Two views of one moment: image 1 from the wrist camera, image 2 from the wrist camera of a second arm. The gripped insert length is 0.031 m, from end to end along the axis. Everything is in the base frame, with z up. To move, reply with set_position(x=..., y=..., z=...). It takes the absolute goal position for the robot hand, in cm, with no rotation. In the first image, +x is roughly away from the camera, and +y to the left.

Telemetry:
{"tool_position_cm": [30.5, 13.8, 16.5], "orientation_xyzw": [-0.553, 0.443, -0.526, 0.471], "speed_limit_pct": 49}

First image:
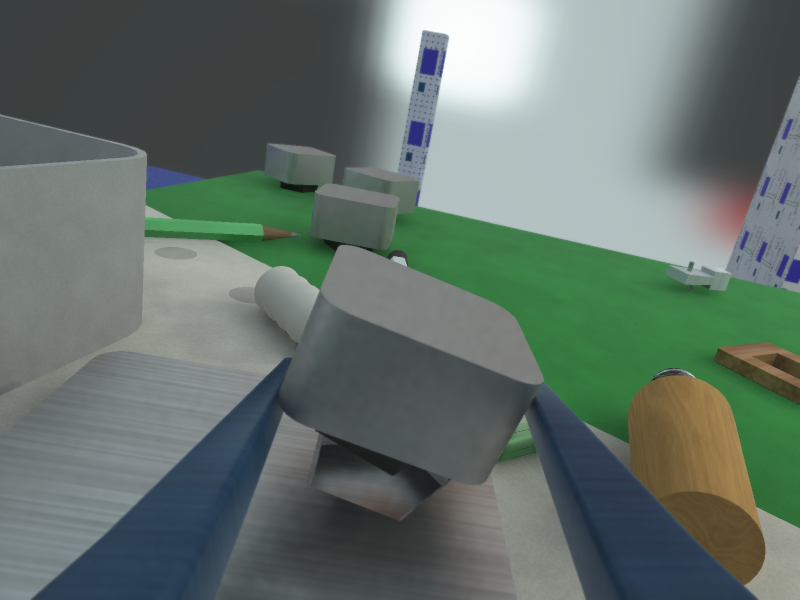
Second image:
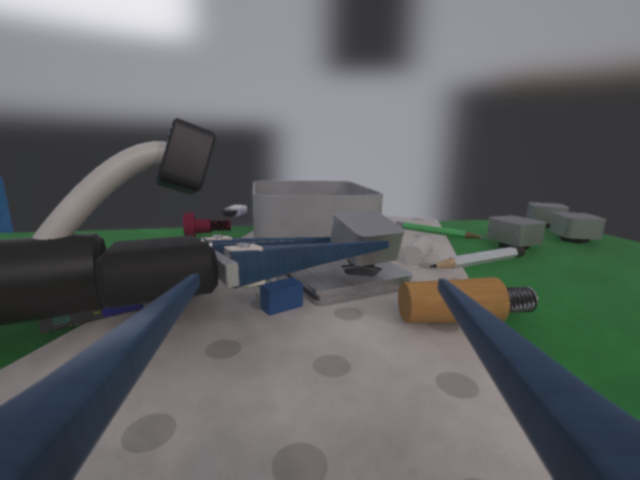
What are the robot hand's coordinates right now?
[30.5, 13.8, 16.5]
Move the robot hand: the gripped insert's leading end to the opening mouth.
set_position(x=30.4, y=13.6, z=15.6)
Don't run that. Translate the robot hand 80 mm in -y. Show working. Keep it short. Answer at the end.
Now at [30.5, 13.8, 16.5]
Move by [0.0, -8.0, 0.0]
x: 30.5 + 0.0 = 30.5
y: 13.8 - 8.0 = 5.8
z: 16.5 + 0.0 = 16.5
Answer: set_position(x=30.5, y=5.8, z=16.5)
